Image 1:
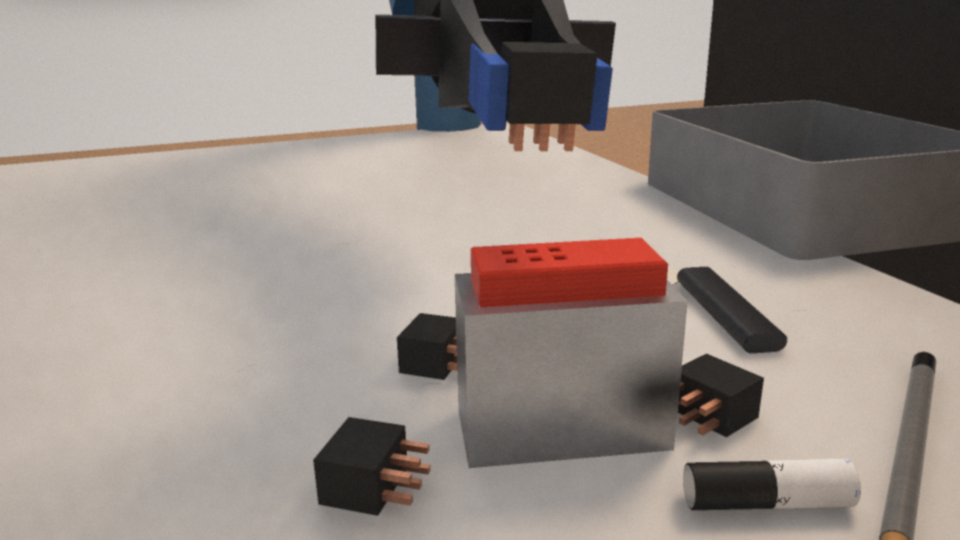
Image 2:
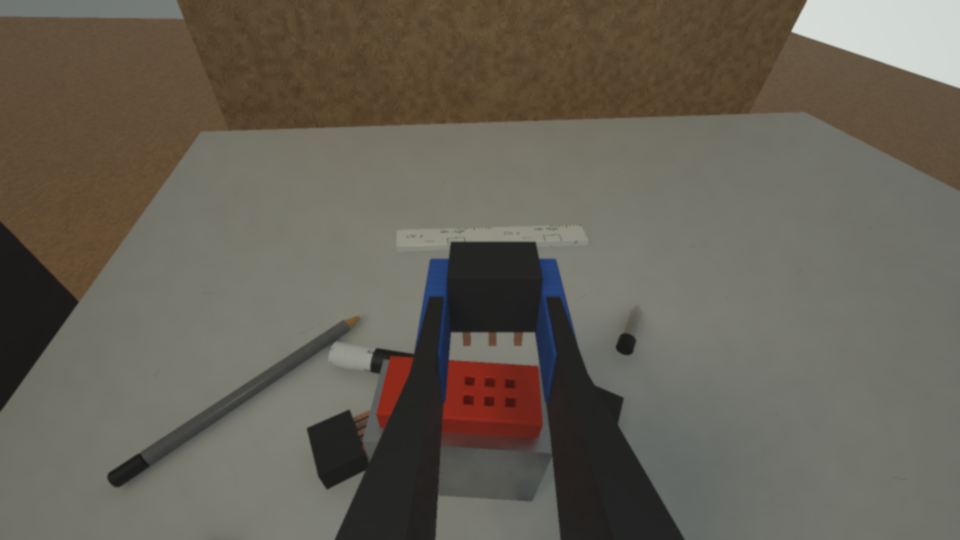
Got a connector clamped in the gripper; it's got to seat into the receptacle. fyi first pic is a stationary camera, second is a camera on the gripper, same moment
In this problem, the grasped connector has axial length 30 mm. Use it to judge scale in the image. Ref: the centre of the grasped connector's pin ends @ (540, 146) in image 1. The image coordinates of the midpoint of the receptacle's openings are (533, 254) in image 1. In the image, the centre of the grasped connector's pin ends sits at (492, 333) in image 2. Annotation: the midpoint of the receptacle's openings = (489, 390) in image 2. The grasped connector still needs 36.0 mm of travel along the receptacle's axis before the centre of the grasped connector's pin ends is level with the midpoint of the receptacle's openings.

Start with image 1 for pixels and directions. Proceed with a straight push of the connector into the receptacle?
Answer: No. Swing the connector's rear end 4.0 deg left and 4.3 deg away from the camera, pivoting on its bottom. Twist it 2.3 deg clockwise, as seen from its rear end. Shift the connector 2 mm left. Then push it straight in.
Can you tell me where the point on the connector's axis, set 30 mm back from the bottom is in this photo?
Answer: (548, 48)
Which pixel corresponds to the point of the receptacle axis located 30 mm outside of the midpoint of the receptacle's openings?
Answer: (534, 165)
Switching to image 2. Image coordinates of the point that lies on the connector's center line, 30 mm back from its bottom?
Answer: (493, 259)
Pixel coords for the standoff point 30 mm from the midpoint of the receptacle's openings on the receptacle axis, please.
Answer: (495, 344)
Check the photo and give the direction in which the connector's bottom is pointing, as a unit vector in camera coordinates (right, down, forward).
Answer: [0.00, 0.79, 0.62]
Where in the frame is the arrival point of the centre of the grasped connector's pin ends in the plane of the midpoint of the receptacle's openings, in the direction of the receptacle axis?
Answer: (485, 390)
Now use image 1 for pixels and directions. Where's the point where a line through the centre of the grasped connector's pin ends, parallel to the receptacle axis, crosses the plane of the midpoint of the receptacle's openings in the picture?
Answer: (538, 254)
